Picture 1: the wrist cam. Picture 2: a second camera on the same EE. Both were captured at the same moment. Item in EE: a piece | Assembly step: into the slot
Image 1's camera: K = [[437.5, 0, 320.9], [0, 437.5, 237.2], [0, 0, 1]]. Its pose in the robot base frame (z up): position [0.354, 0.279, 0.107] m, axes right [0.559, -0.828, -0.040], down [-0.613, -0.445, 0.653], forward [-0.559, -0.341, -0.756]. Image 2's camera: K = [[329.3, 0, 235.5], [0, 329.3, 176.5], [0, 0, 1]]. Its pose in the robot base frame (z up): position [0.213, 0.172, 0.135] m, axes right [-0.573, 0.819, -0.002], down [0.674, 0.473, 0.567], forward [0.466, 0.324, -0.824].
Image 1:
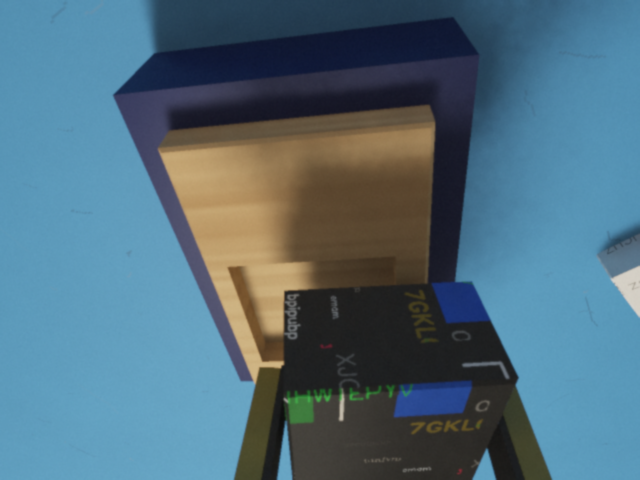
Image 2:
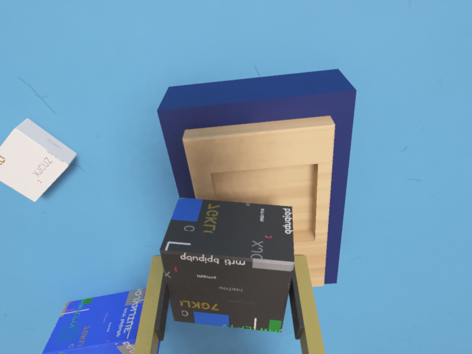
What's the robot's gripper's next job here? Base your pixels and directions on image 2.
Tilt the piece's back end 6 degrees right and 3 degrees closer to the camera, pivoting on its leading end. Turn it 7 degrees counterclockwise, as seen from its back end. Shift the piece 1.31 cm right and 0.38 cm closer to the camera. Then slide it straight in.
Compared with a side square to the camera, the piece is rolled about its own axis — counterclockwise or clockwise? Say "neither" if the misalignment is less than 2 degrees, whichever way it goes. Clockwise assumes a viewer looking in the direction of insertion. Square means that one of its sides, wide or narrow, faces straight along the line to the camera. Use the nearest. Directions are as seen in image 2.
counterclockwise
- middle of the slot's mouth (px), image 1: (320, 316)
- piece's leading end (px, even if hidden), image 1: (372, 344)
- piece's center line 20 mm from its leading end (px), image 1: (387, 424)
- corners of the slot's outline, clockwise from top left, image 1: (227, 266), (395, 256), (397, 356), (262, 361)
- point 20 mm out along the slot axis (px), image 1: (316, 384)
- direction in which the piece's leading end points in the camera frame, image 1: [-0.06, -0.61, 0.79]
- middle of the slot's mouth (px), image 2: (266, 209)
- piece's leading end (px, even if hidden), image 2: (234, 238)
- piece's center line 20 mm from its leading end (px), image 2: (228, 284)
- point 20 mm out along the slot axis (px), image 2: (270, 246)
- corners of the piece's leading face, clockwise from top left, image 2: (181, 197), (289, 206), (279, 273), (189, 265)
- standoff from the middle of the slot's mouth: 1.18 cm
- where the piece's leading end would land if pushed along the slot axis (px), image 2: (234, 218)
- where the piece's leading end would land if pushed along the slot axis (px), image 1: (369, 305)
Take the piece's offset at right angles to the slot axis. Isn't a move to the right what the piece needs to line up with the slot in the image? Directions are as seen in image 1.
No
